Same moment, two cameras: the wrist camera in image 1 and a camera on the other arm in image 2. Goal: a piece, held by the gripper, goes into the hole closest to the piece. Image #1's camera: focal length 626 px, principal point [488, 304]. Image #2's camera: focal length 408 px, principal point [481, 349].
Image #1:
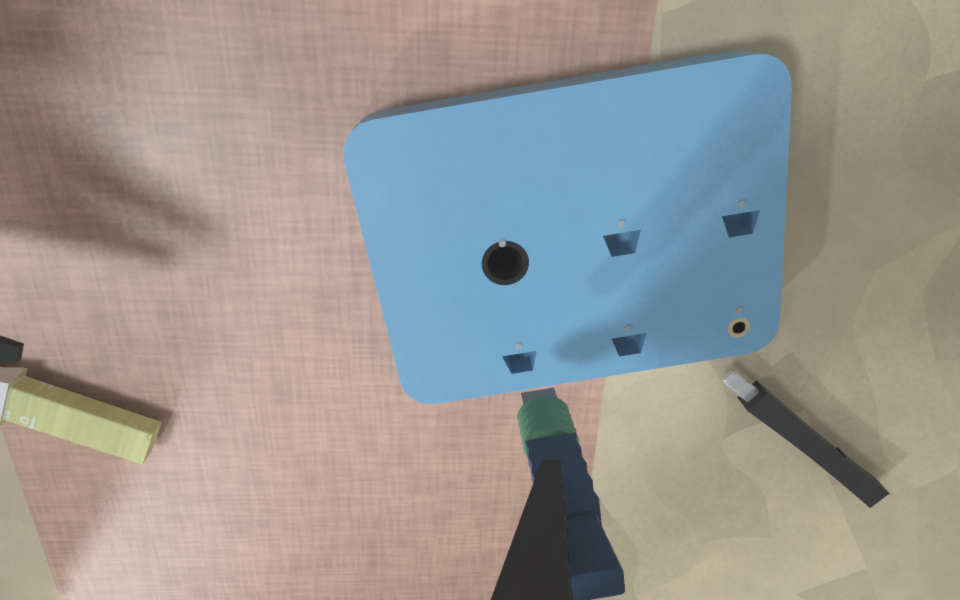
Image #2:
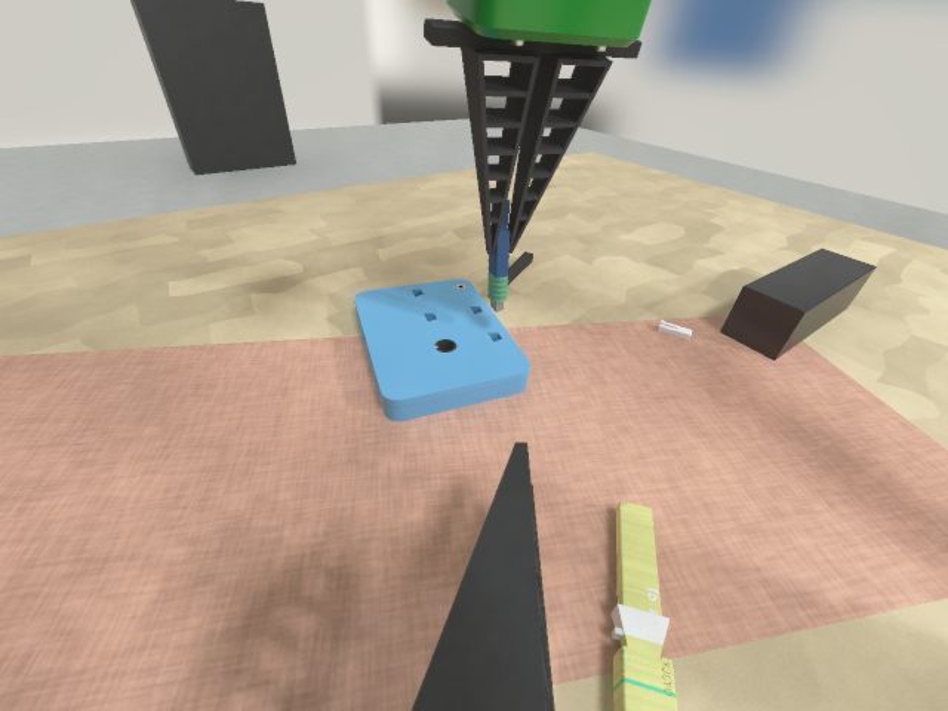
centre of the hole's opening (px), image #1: [520, 362]
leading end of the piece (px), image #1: [538, 398]
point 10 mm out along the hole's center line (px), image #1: [524, 380]
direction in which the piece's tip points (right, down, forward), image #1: [-0.06, -0.37, 0.93]
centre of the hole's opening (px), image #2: [495, 336]
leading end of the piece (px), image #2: [497, 308]
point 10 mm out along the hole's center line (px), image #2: [496, 323]
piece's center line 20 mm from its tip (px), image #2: [497, 279]
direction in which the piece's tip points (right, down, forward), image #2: [0.00, 0.79, 0.61]
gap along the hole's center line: 19.3 mm
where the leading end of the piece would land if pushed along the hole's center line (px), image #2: [494, 333]
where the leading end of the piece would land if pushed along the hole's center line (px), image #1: [530, 363]

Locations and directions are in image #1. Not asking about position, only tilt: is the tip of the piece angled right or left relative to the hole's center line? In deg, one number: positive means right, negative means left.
-1

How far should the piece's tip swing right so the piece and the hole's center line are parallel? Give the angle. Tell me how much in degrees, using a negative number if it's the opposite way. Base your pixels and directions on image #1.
1

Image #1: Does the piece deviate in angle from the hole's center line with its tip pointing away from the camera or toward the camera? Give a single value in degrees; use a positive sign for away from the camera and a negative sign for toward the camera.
3

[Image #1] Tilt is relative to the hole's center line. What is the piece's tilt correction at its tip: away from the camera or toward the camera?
The tip needs 3° toward the camera.

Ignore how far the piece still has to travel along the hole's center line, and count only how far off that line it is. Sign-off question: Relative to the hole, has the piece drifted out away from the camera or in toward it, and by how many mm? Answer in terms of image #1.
Out away from the camera, 0.9 mm

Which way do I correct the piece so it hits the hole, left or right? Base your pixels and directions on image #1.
left

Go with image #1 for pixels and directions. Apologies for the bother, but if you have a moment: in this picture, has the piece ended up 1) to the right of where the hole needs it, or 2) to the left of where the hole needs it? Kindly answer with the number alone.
1

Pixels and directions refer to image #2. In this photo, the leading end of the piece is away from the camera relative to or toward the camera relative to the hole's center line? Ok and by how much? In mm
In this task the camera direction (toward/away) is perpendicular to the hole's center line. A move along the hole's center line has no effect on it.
3.0 mm away

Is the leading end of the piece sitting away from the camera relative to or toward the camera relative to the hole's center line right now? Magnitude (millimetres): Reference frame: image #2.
3.0 mm away
